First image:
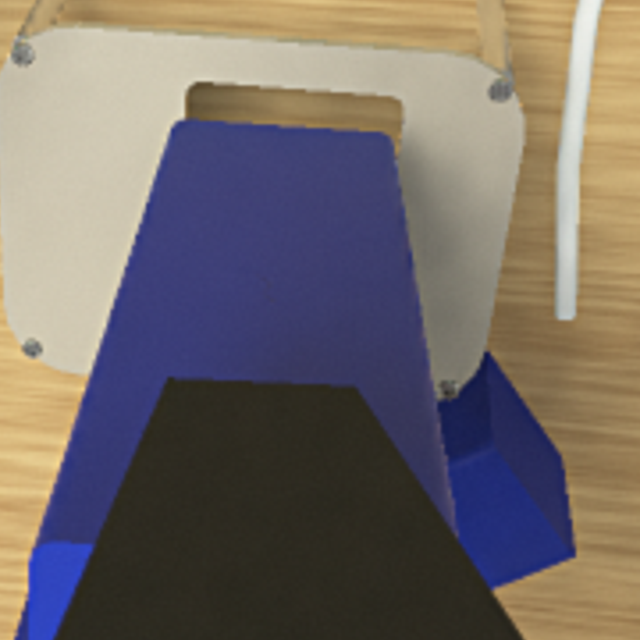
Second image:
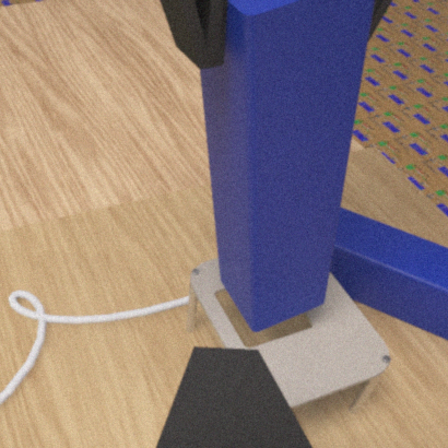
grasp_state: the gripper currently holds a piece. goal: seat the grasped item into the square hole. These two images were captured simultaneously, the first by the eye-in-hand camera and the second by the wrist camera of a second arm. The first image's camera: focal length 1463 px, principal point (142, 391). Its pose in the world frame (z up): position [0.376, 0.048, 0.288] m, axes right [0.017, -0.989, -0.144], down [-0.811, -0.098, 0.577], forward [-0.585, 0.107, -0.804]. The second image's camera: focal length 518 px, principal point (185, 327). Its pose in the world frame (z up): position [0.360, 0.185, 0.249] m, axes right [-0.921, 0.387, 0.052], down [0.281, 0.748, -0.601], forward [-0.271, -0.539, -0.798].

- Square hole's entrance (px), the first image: (287, 187)
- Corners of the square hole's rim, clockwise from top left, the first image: (186, 80), (406, 97), (381, 286), (179, 268)
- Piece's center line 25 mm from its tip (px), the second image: (271, 253)
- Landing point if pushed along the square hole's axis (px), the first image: (279, 189)
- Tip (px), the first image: (273, 231)
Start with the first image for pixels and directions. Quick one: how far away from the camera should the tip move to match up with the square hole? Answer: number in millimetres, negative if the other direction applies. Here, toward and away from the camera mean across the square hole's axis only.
-0.7
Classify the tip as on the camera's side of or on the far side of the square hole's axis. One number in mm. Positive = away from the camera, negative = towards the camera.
0.7
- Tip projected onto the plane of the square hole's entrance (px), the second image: (265, 310)
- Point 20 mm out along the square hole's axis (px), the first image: (279, 241)
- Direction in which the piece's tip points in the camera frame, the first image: [0.11, -0.43, 0.89]
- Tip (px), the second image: (271, 289)
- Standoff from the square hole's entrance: 15.6 mm
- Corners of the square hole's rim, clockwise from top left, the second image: (212, 291), (277, 273), (315, 326), (246, 349)
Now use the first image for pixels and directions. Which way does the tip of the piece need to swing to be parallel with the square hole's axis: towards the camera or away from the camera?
Towards
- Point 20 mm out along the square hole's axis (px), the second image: (270, 282)
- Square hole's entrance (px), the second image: (262, 308)
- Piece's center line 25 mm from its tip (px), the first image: (269, 285)
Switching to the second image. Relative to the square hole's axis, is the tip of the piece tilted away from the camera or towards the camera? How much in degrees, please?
5° away
